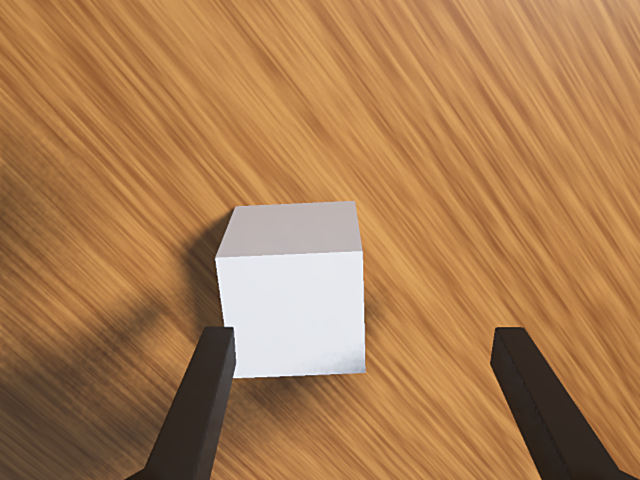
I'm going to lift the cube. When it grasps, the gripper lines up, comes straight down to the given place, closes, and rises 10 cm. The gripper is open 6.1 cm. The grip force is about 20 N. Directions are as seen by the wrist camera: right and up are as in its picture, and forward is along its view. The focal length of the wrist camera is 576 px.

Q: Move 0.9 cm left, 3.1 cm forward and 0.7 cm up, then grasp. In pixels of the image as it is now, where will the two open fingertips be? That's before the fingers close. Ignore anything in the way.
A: (219, 300) and (429, 301)

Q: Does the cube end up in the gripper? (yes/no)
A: yes

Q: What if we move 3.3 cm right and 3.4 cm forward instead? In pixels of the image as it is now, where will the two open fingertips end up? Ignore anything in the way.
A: (362, 324) and (567, 325)

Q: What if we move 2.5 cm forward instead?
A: (247, 329) and (465, 330)

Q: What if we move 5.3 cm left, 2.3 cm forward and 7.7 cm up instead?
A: (55, 51) and (275, 51)

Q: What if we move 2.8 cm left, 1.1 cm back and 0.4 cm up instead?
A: (98, 337) and (378, 338)
